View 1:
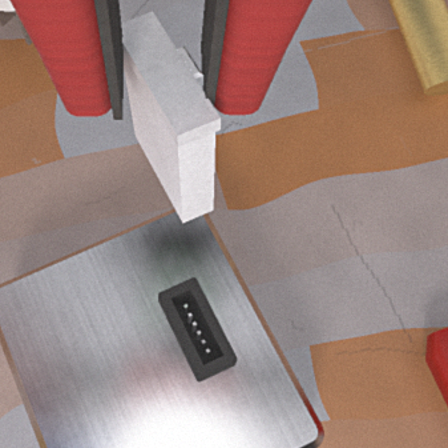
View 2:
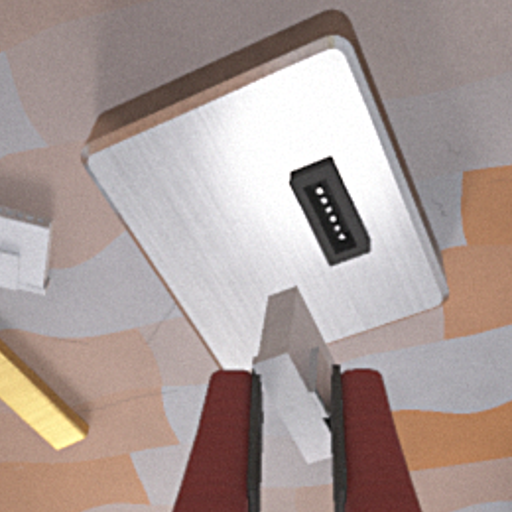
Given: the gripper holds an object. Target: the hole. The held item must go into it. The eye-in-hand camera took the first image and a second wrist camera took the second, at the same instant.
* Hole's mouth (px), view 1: [196, 326]
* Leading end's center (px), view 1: [173, 172]
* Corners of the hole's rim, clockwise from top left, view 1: [170, 298], [190, 289], [224, 355], [203, 365]
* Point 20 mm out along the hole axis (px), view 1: [199, 301]
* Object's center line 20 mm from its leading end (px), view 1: [164, 73]
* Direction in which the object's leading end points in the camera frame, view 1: [0.07, 0.39, 0.92]
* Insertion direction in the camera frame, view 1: [0.03, 0.30, 0.95]
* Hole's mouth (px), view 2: [330, 217]
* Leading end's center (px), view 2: [305, 334]
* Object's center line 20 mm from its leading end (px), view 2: [298, 408]
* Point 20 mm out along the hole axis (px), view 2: [331, 268]
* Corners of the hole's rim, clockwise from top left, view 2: [302, 187], [325, 178], [357, 246], [335, 254]
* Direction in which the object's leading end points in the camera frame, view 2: [0.04, -0.60, 0.80]
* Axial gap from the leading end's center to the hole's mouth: 54.5 mm
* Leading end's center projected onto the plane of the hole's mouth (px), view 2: [309, 176]
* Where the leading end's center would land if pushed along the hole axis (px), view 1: [176, 288]

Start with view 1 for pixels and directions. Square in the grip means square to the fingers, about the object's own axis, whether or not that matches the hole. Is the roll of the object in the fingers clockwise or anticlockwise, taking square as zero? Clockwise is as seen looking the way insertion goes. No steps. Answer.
Anticlockwise

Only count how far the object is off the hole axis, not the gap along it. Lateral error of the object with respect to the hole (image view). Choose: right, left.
Left

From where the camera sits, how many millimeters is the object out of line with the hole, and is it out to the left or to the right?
5.3 mm, to the left

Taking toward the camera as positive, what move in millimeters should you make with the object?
9.6 mm

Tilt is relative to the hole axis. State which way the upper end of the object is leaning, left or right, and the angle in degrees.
Left, 2 degrees

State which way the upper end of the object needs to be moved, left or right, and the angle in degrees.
Right, 2 degrees

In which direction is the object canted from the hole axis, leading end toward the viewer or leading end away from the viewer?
Toward

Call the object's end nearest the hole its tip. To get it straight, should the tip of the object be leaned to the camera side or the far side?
Lean it 5° to the far side.

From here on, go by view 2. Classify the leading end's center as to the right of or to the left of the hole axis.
Left
